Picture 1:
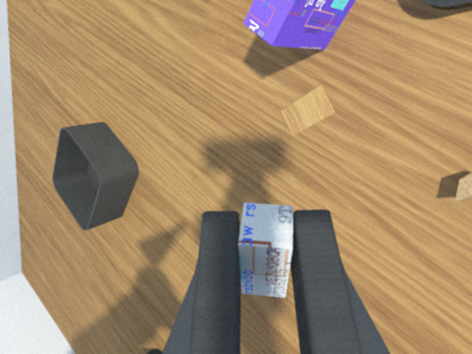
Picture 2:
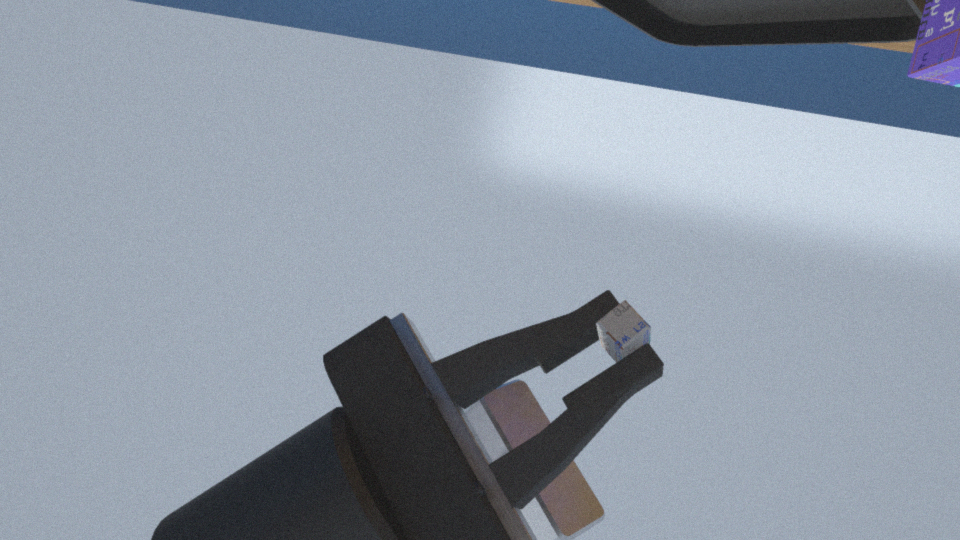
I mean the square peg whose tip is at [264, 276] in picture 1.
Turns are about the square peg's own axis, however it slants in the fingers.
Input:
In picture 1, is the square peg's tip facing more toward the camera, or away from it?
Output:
Away

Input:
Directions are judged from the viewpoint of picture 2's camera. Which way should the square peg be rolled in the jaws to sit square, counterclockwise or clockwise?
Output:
Clockwise

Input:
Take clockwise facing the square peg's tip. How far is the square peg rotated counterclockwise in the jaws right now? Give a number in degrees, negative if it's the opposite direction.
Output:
6

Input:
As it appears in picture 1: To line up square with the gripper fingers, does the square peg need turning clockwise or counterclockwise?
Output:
Counterclockwise
